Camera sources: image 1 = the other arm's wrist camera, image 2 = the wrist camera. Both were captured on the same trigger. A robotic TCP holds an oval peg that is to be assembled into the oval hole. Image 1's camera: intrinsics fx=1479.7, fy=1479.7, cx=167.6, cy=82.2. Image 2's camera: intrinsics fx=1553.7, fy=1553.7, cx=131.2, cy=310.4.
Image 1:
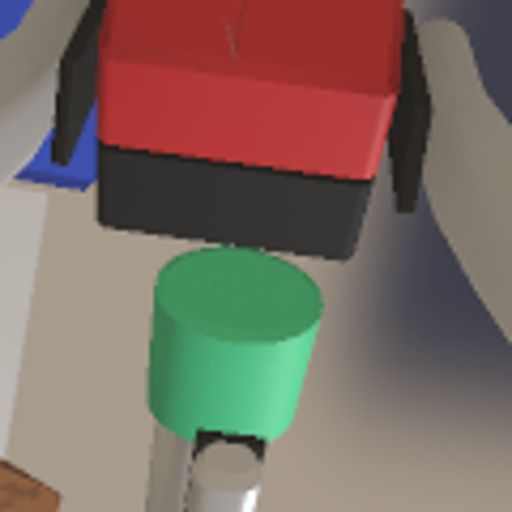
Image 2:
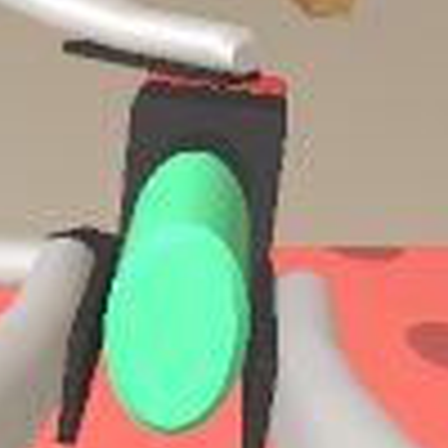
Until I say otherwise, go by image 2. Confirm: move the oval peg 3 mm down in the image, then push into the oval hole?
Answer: Yes. It's already straight, so go ahead.
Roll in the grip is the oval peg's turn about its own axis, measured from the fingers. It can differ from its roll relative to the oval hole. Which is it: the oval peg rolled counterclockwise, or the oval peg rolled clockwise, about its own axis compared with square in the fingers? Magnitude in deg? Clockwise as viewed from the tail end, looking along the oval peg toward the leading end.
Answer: 1.9° counterclockwise
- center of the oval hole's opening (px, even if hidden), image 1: [233, 169]
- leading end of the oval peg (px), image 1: [239, 289]
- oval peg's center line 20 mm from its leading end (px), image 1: [226, 366]
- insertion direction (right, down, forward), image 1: [0.04, -0.62, -0.79]
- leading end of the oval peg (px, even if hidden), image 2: [189, 239]
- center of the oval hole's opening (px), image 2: [198, 210]
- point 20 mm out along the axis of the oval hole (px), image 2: [187, 253]
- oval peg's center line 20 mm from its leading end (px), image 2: [181, 294]
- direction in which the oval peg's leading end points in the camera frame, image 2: [0.07, -0.31, 0.95]
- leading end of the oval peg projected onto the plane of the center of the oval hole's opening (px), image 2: [201, 190]
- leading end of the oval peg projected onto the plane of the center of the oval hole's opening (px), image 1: [258, 172]
